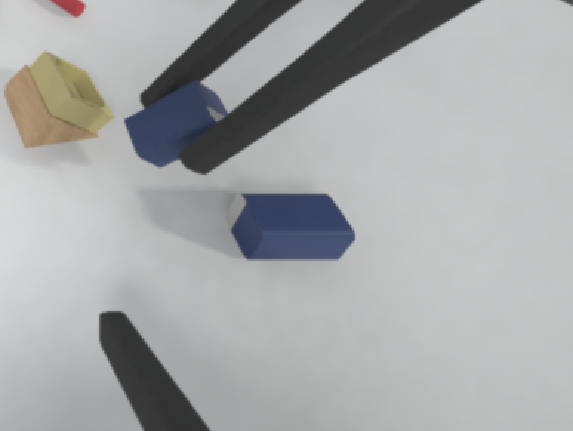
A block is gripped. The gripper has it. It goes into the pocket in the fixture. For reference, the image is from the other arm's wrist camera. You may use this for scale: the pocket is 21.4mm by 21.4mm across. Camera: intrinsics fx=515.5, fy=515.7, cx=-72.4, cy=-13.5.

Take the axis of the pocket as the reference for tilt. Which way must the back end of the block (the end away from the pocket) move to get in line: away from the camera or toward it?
Away from the camera
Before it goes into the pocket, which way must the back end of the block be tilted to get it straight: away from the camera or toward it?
The back end must be tilted 5° away from the camera.
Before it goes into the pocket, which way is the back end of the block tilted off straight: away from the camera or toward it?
The back end is tilted 5° toward the camera.
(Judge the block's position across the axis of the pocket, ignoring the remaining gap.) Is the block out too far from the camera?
No
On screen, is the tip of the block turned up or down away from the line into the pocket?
up
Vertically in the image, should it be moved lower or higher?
Higher
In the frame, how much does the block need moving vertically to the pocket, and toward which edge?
30.4 mm, toward the top edge
